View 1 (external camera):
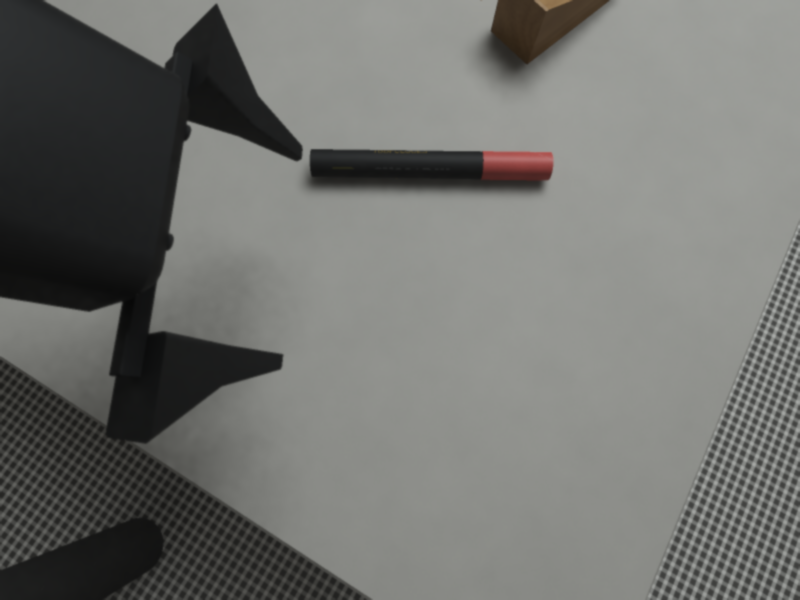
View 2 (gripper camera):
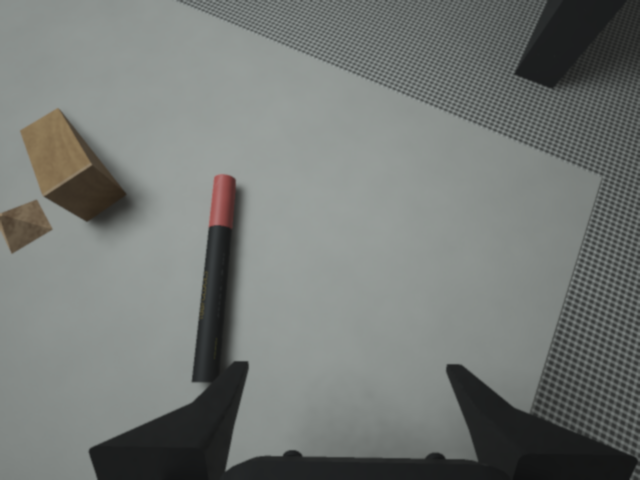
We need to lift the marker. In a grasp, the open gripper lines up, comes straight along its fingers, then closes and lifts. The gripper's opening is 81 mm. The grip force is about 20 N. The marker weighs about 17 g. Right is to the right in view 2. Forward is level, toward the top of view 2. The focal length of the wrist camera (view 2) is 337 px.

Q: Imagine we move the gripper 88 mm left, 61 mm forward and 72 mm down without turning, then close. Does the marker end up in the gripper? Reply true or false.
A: true

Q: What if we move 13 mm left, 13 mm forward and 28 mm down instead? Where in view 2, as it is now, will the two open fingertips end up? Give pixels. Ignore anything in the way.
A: (235, 336) and (396, 338)

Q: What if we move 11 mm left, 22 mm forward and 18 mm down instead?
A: (236, 316) and (404, 318)
